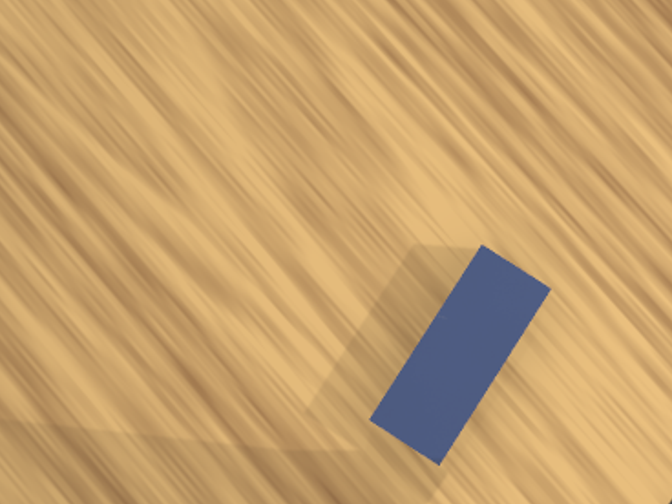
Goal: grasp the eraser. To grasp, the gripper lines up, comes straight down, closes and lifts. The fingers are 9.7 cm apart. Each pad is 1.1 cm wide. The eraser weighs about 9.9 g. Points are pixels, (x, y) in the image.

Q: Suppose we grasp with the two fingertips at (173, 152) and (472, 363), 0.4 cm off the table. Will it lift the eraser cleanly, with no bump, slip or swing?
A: No.
